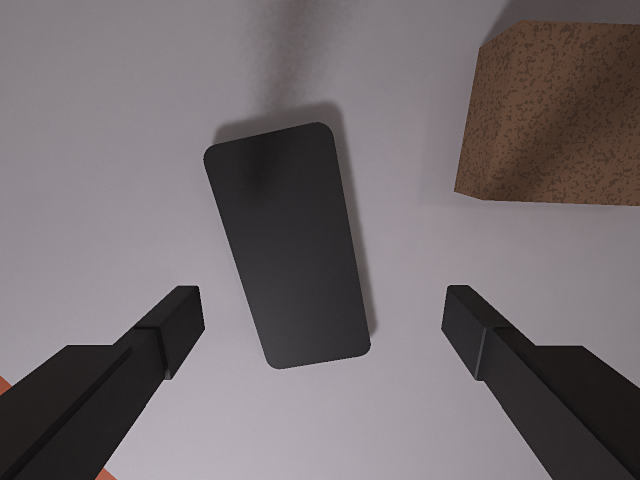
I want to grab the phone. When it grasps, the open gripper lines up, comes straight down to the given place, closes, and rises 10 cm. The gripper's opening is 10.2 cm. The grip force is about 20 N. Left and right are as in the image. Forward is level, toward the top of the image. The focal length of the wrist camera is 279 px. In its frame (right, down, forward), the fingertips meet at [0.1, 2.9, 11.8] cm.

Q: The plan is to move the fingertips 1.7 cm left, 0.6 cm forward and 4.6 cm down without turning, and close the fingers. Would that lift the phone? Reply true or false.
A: true

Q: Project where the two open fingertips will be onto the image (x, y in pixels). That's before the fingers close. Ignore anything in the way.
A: [205, 257] and [382, 256]
